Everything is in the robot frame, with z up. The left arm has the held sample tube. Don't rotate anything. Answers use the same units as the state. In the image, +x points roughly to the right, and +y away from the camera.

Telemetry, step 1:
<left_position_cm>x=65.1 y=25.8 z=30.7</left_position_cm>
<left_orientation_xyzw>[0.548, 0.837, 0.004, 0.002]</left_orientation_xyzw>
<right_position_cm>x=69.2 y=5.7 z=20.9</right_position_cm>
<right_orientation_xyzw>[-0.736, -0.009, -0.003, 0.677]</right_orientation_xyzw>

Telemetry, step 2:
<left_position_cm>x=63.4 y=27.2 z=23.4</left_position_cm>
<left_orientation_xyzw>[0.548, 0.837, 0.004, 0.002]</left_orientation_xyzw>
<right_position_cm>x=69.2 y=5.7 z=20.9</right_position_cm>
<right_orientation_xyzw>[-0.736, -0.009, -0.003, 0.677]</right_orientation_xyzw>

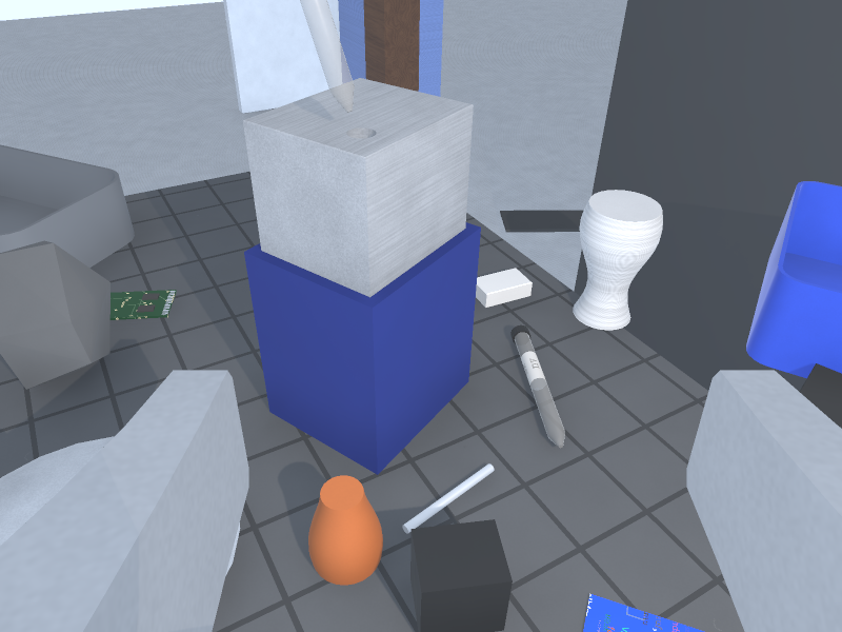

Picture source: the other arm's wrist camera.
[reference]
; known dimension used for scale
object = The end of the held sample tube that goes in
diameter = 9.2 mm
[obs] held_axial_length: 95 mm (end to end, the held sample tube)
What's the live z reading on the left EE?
23.4

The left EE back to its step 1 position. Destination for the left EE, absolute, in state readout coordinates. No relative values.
x=65.1 y=25.8 z=30.7

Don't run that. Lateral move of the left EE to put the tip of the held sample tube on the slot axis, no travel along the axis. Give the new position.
x=63.8 y=27.4 z=23.4
